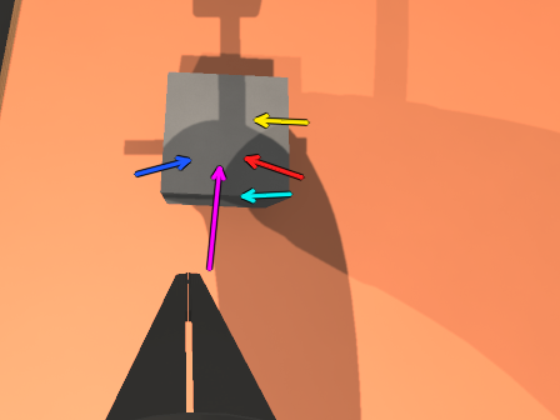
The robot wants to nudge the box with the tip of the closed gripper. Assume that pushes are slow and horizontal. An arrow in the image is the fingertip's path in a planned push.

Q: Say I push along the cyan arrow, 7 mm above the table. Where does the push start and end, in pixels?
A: From [289, 194] to [243, 196]

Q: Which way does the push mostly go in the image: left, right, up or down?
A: left

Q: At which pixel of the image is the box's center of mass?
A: [221, 147]

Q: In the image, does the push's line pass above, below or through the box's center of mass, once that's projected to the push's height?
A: Below it

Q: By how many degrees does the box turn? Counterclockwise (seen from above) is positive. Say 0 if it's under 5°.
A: -21
